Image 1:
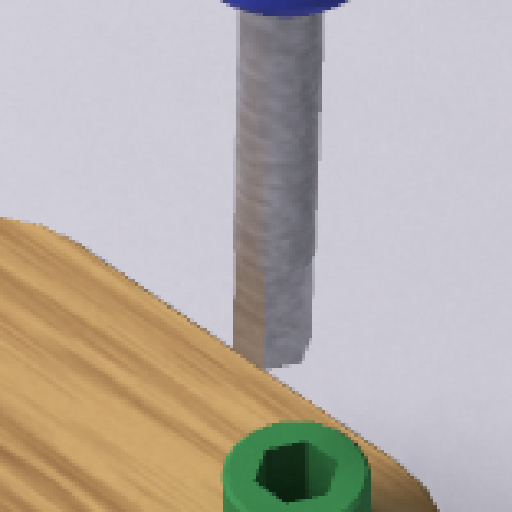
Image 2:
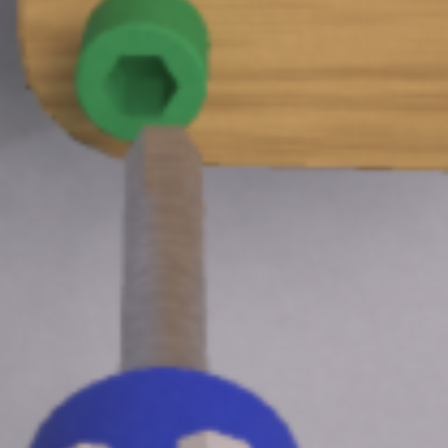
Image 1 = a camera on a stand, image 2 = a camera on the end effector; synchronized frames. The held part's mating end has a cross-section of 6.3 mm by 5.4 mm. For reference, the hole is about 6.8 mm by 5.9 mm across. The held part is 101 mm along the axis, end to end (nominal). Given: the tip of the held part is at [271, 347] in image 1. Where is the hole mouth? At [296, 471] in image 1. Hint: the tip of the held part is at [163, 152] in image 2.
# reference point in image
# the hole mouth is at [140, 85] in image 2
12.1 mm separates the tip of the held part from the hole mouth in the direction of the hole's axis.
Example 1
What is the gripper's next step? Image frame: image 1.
Swing the held part's rear end 6 degrees toward the viewer, pivoting on its tip. Move the held part 2 mm to the right and 2 mm toward the viewer. Then slide it straight in.
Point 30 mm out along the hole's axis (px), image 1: [294, 198]
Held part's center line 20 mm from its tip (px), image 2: [163, 301]
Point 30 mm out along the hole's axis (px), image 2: [117, 264]
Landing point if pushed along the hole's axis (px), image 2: [170, 87]
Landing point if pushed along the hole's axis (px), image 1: [273, 454]
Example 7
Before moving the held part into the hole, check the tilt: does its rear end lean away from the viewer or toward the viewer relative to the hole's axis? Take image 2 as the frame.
Away
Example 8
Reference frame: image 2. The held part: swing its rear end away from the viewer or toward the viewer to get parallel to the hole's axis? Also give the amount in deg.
5 degrees toward
